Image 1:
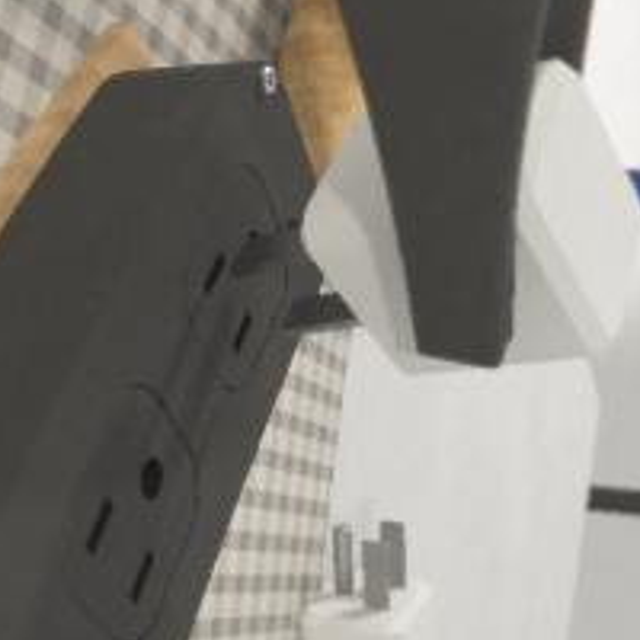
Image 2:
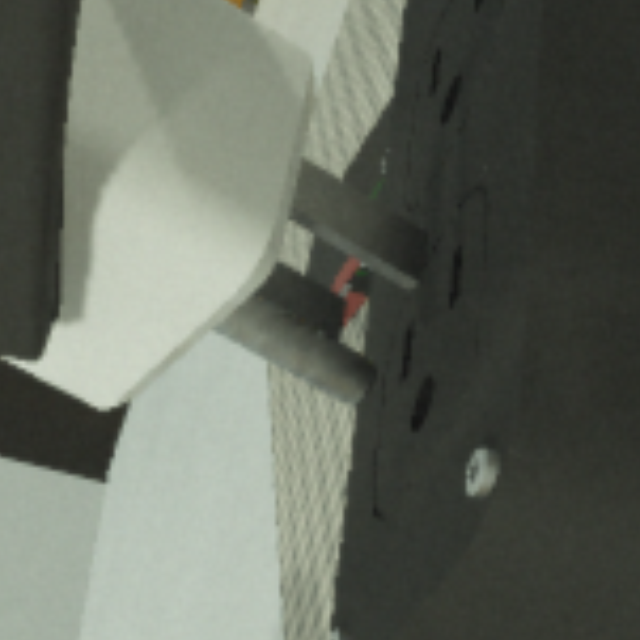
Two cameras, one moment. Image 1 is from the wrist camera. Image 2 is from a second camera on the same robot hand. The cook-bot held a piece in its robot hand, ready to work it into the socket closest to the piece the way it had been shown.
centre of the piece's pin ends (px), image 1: (277, 263)
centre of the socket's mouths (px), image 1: (240, 278)
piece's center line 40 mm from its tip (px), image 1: (525, 215)
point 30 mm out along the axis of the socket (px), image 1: (436, 284)
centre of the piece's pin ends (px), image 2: (372, 337)
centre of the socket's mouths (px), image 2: (427, 355)
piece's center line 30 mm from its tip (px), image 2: (106, 183)
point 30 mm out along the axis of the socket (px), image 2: (131, 277)
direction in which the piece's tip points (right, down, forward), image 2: [0.86, 0.41, 0.30]
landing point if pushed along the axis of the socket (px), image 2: (434, 353)
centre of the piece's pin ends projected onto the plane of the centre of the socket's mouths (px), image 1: (239, 262)

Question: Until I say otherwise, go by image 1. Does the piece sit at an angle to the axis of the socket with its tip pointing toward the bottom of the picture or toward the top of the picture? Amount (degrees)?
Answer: down, 10°

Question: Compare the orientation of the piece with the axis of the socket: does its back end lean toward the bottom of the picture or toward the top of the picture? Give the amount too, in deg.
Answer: up, 10°

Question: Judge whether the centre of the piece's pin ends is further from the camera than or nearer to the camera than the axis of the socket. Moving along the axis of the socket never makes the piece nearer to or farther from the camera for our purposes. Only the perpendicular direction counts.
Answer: nearer

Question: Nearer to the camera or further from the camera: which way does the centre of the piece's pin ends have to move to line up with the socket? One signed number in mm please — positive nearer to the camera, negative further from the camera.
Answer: -1

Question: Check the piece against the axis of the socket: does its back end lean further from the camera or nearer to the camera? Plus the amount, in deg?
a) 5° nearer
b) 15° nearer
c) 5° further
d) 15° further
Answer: b

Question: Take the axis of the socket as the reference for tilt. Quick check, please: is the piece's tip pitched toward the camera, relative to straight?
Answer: No

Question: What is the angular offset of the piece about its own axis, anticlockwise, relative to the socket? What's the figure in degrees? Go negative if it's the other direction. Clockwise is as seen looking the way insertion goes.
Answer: 0
